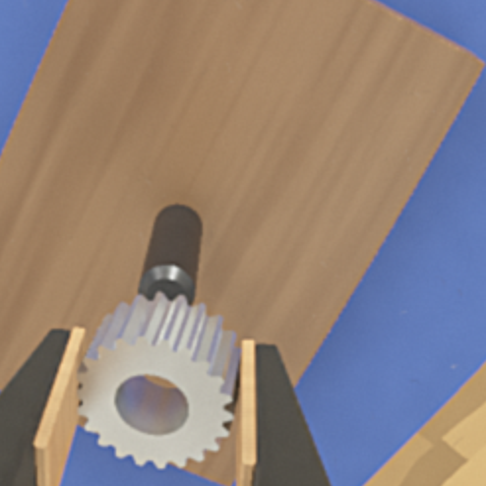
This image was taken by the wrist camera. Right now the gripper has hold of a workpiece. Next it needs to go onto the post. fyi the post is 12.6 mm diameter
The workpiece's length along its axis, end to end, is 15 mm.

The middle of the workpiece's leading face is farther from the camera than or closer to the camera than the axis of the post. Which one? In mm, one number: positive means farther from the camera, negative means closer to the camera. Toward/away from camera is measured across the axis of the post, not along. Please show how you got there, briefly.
Leading end at (168, 358), post at (165, 296)
Gap along the axis ≈ 22.7 mm
Pushed straight on, it lands at (176, 305)
Its miss has a component of 7.9 px farther from the camera
Scale that way ≈ 4.14 px/mm
Offset = 7.9 / 4.14 = 1.9 mm
Final answer: 1.9
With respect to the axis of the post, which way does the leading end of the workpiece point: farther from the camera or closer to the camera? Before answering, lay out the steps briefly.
Leading end at (168, 358)
10 mm back along its center line: (157, 388)
If it were straight, that would be at (164, 386)
The difference has a component of 3.7 px farther from the camera
At about 4.56 px/mm, that's 3.7 / 4.56 = 0.8 mm
Its rear end leans asin(0.8 / 10) = 5° that way, so its leading end points closer to the camera
Final answer: Closer
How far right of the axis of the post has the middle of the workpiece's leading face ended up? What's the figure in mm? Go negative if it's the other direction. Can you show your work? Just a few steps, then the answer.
Leading end at (168, 358), post at (165, 296)
Gap along the axis ≈ 22.7 mm
Pushed straight on, it lands at (176, 305)
Its miss has a component of 11.9 px right
Scale that way ≈ 4.67 px/mm
Offset = 11.9 / 4.67 = 2.5 mm
Final answer: 2.5
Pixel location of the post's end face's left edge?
(146, 292)
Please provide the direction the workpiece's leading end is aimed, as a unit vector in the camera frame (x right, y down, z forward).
[0.16, -0.37, 0.92]
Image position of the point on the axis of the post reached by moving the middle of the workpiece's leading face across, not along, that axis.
(156, 348)
